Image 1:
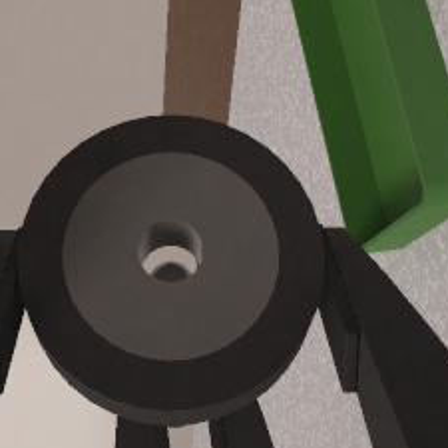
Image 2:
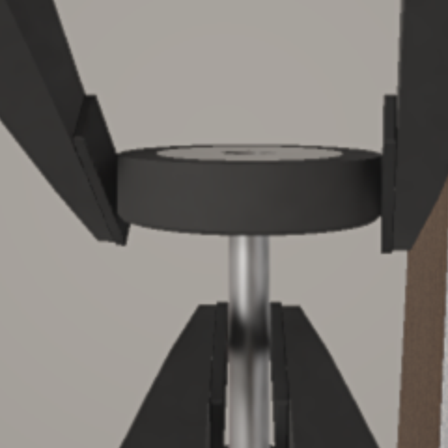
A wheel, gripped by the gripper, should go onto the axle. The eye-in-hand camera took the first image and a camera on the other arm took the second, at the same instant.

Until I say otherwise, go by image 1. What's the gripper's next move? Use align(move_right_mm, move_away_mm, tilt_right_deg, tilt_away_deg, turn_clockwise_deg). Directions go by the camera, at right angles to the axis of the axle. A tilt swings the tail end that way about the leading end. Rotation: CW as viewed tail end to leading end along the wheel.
align(0.0, -0.3, 0, 0, 0)
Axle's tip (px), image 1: x=171, y=281
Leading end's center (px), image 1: x=170, y=275
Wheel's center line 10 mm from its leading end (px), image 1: x=170, y=254
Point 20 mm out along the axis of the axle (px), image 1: x=169, y=238
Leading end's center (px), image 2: x=249, y=215
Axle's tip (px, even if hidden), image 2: x=248, y=227
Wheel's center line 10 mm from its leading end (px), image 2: x=249, y=163
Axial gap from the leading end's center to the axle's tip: 2 mm
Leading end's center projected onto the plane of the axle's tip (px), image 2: x=249, y=227
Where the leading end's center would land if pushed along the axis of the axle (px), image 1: x=171, y=279
